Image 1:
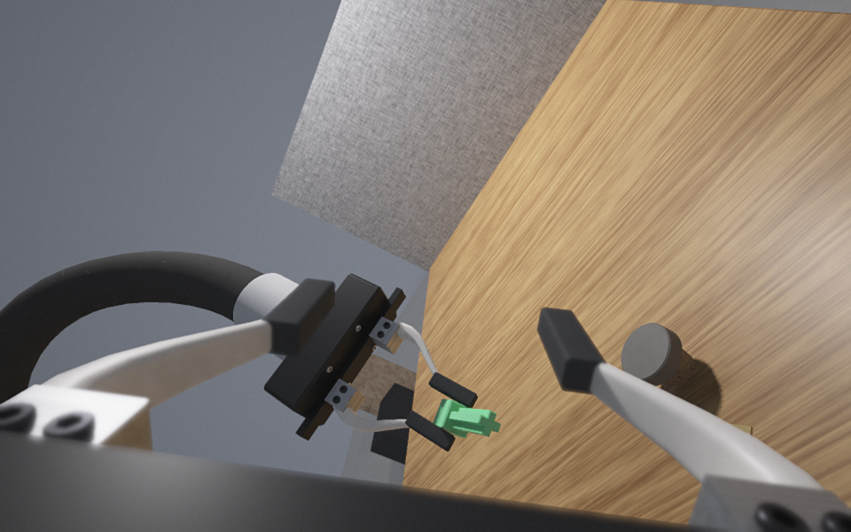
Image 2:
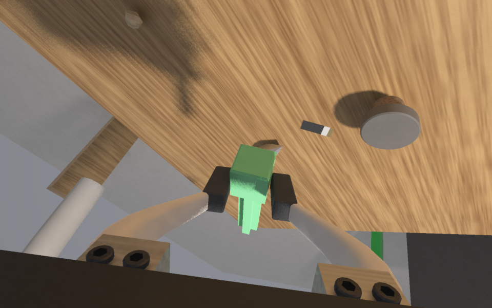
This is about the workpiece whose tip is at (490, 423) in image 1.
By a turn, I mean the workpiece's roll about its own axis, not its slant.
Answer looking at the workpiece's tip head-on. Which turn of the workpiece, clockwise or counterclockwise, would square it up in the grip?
clockwise
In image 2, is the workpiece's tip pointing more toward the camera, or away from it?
away
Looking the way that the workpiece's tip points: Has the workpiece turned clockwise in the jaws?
yes
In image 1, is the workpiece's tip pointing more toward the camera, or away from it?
toward
